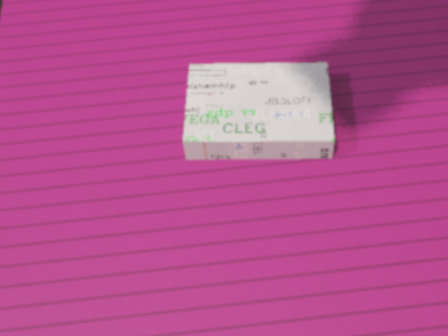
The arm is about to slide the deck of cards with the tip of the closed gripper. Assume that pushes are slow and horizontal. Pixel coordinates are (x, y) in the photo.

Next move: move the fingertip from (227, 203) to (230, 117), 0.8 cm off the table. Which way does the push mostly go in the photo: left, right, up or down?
up

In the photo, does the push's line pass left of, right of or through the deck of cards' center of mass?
Left of it

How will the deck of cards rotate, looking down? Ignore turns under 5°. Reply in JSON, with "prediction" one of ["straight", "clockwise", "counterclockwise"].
{"prediction": "clockwise"}
